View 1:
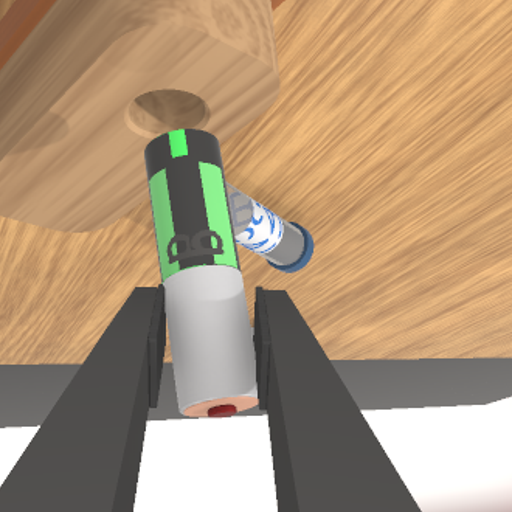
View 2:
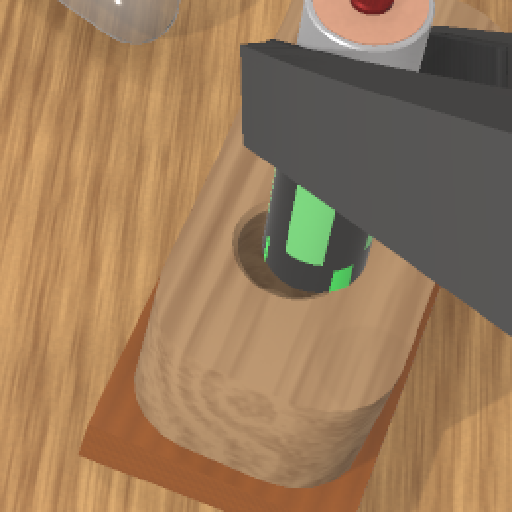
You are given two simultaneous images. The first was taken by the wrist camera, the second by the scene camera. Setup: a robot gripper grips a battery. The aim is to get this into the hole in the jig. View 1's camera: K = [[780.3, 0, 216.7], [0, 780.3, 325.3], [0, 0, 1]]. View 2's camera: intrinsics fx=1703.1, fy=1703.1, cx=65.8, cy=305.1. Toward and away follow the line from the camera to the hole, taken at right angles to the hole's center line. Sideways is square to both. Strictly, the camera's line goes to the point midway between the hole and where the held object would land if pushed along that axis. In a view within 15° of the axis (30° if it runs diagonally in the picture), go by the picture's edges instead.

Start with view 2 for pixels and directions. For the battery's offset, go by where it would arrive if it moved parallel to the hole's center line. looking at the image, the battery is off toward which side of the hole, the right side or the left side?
the right side

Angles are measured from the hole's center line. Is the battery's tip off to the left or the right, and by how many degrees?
The right, 5°

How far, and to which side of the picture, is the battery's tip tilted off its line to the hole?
5° to the right

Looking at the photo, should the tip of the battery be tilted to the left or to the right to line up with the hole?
To the left.

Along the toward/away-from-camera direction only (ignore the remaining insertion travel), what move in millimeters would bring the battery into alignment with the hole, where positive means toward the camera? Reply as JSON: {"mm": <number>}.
{"mm": -8.3}
